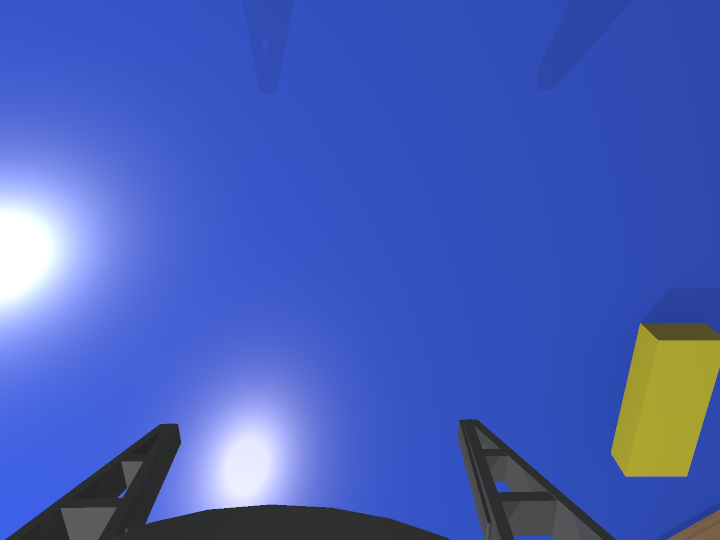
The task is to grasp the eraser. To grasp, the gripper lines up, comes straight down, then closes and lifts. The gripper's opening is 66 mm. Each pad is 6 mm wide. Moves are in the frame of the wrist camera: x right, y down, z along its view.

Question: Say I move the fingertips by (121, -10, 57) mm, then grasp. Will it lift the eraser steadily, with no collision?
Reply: Yes.
